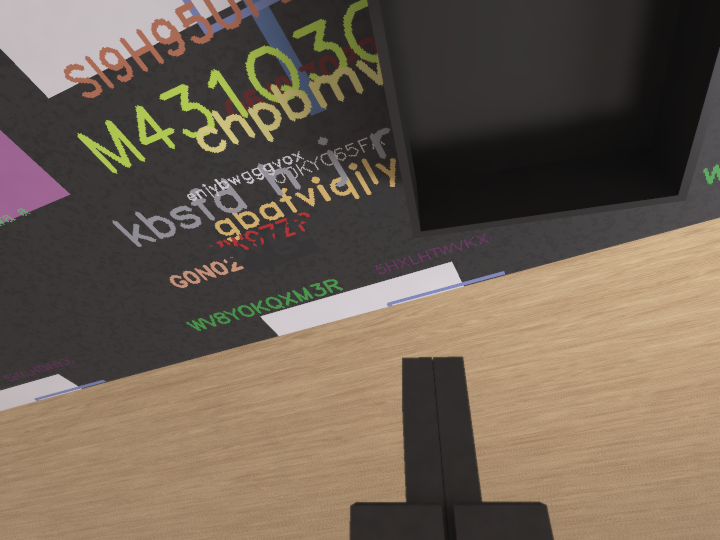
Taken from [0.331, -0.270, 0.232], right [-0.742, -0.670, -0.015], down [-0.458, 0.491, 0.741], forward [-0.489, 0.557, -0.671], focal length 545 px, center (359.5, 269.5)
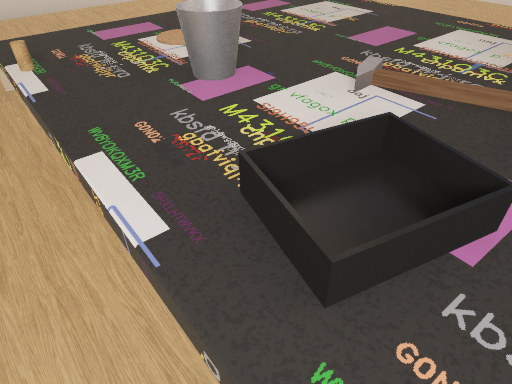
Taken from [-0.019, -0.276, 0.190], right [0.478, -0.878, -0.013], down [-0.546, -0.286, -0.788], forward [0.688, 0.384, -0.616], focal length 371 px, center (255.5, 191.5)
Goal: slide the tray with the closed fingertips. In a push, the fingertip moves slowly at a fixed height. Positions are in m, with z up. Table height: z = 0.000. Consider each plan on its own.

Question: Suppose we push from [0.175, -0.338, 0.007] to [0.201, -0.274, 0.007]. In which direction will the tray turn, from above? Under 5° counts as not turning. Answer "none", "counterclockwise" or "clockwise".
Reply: none

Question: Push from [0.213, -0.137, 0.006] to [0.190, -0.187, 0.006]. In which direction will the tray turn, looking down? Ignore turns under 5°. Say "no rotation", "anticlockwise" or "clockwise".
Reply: anticlockwise

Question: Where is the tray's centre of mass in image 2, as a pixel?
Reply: [362, 196]

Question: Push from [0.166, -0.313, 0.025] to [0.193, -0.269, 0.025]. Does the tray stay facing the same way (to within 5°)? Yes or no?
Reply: Yes

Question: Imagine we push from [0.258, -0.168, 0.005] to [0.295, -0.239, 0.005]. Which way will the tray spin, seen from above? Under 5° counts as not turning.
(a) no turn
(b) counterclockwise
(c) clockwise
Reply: c

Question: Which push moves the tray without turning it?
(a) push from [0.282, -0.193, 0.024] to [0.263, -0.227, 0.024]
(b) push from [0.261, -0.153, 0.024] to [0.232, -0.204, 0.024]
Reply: (b)
